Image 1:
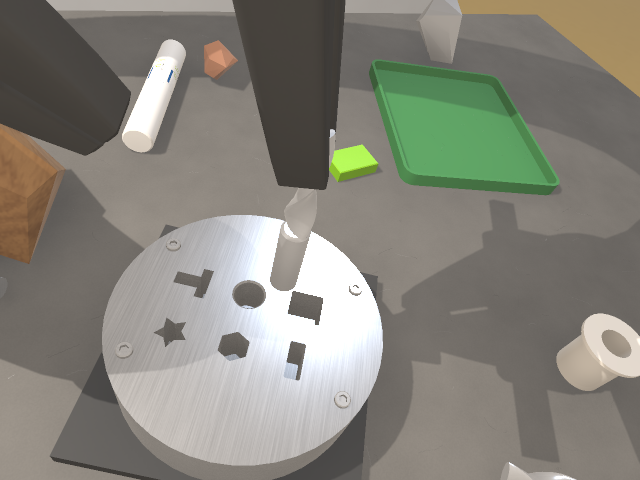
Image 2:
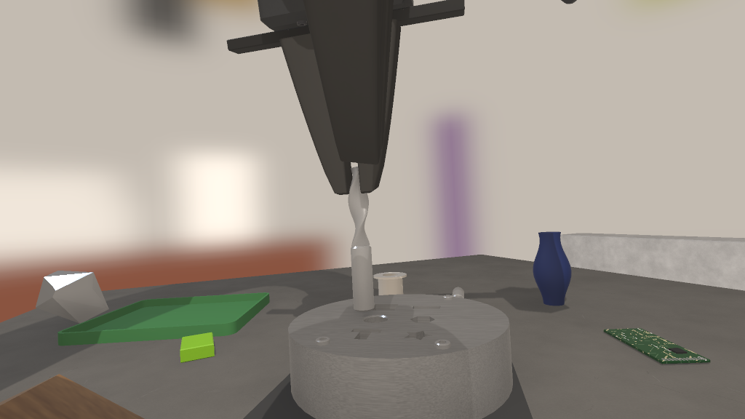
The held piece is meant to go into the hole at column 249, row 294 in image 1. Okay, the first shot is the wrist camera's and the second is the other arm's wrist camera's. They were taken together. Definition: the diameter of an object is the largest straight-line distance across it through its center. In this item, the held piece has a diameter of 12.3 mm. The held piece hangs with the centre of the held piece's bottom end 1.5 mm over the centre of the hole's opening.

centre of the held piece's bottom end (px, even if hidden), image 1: (283, 281)
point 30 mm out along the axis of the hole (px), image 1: (255, 253)
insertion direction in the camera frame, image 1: [-0.20, 0.62, 0.76]
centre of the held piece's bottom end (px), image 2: (364, 309)
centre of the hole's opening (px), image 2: (375, 318)
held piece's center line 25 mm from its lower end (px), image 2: (361, 267)
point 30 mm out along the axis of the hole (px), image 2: (372, 264)
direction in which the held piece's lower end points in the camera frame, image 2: [0.05, 1.00, -0.02]
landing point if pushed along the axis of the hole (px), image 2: (364, 312)
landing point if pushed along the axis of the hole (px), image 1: (282, 283)
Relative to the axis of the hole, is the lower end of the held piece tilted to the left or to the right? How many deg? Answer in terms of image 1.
0°
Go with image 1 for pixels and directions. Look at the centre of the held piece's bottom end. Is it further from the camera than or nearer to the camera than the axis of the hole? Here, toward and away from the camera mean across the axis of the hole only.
further
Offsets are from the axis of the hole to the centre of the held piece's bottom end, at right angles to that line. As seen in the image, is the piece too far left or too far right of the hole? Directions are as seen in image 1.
Too far right
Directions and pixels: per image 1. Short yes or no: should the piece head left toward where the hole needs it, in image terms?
Yes
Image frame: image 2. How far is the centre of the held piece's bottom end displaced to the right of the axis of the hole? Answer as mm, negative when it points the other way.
-6.3
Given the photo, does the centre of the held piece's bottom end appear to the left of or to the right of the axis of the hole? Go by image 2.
left
